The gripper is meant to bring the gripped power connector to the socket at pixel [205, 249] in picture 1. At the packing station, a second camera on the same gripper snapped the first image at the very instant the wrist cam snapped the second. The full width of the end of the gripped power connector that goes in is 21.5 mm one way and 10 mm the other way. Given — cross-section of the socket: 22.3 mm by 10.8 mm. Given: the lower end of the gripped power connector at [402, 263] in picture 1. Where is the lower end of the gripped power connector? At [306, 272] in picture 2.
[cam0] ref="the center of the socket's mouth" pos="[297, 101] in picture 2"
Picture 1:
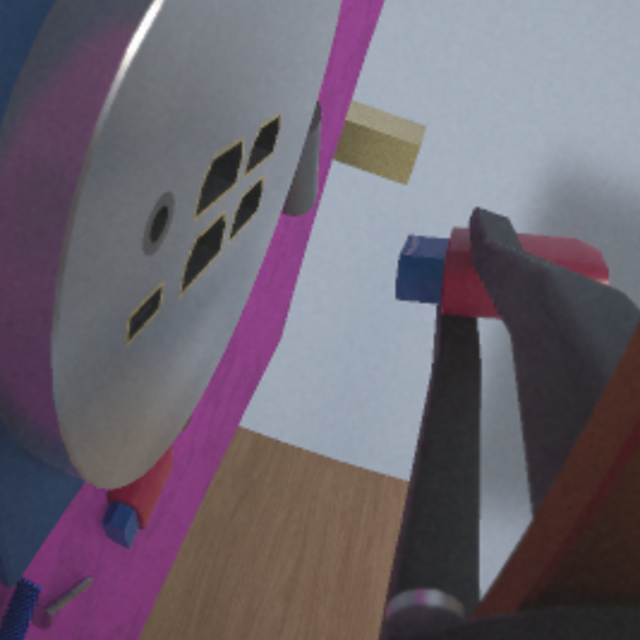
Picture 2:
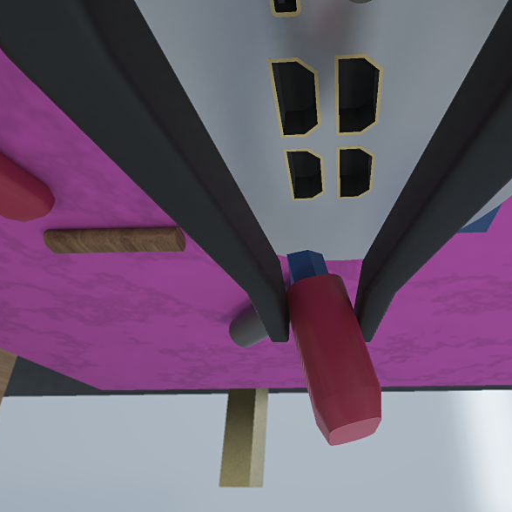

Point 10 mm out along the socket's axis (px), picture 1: [249, 266]
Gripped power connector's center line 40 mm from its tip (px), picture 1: [567, 279]
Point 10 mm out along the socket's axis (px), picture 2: [296, 126]
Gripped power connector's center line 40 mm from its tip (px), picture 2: [344, 400]
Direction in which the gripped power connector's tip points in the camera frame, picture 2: [-0.26, -0.84, 0.47]
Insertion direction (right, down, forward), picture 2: [0.00, -0.91, 0.42]
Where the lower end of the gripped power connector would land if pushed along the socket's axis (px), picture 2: [308, 168]
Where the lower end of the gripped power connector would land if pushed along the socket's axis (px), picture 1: [244, 206]
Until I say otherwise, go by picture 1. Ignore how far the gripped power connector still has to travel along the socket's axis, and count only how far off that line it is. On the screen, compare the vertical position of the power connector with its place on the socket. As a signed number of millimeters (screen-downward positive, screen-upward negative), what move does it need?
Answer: +12.2 mm
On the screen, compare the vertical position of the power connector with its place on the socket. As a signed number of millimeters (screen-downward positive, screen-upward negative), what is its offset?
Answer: -12.2 mm
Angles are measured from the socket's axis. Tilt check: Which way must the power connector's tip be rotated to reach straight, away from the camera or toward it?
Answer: The tip must be rotated 10° toward the camera.
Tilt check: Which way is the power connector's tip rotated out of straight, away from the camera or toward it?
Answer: The tip is rotated 10° away from the camera.
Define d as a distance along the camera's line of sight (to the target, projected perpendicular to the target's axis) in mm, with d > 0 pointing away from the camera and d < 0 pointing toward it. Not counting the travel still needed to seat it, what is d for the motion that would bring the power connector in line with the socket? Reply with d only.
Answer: -22.0
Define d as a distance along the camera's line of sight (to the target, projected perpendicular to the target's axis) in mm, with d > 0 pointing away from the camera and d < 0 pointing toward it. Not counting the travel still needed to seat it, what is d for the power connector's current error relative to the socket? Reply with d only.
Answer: 22.0
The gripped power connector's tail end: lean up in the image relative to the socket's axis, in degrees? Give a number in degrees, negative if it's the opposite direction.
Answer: 12
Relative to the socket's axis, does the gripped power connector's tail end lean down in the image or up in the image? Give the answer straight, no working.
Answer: Up
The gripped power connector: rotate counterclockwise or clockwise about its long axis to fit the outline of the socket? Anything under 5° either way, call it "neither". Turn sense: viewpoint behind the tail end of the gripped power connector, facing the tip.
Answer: neither
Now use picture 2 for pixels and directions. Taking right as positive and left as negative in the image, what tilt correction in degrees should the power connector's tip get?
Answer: 15°
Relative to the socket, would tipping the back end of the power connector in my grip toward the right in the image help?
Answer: No
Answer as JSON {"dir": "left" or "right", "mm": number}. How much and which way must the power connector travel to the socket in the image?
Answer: {"dir": "left", "mm": 4.0}
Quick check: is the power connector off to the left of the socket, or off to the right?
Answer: It's off to the right.
